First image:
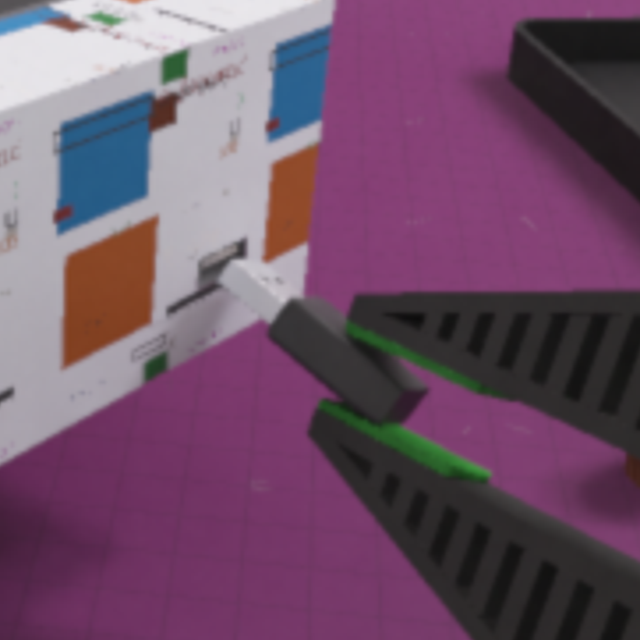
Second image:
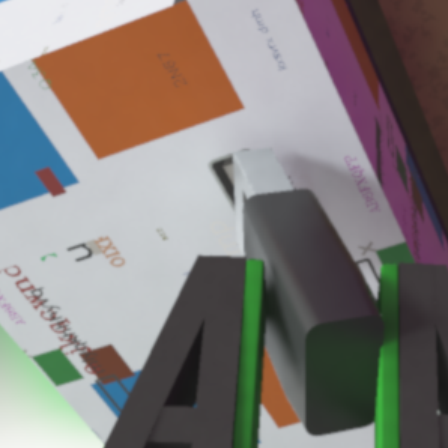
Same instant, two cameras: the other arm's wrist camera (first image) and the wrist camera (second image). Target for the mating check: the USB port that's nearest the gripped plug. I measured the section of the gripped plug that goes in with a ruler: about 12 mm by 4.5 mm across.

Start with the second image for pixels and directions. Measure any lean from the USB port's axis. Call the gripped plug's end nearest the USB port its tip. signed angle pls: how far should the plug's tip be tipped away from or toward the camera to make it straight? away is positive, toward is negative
-9°
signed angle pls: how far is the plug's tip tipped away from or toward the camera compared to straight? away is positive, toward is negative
+9°
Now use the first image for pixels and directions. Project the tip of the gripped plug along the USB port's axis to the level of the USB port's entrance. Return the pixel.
[228, 265]
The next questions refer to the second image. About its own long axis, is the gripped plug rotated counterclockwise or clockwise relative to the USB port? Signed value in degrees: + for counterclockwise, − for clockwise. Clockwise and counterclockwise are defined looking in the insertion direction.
-24
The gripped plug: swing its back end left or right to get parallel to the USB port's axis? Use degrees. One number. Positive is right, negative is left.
-17
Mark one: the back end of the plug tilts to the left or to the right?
right
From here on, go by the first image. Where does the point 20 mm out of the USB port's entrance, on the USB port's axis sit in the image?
[324, 304]
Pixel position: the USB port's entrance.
[222, 263]
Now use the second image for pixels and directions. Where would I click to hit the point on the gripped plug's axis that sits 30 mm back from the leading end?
[327, 343]
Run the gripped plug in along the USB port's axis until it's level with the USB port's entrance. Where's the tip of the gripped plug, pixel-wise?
[254, 184]
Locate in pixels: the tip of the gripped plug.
[253, 195]
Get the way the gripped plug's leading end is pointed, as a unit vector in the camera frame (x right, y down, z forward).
[-0.33, -0.57, 0.75]
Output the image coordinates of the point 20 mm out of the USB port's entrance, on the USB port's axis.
[239, 309]
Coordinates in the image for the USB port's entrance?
[252, 198]
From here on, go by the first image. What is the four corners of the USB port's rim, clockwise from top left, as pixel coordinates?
[199, 260], [246, 237], [244, 265], [197, 289]
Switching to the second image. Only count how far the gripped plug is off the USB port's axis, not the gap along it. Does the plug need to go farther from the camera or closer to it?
Farther from the camera, by 2.1 mm.
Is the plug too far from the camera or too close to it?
Too close to the camera, by 2.1 mm.
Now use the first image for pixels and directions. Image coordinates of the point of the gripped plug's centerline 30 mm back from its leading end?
[378, 385]
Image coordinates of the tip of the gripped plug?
[239, 270]
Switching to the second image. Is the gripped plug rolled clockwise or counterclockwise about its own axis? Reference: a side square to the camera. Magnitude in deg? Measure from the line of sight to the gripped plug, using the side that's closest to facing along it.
clockwise, 22 degrees
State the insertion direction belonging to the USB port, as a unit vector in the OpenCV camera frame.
[-0.03, -0.68, 0.73]
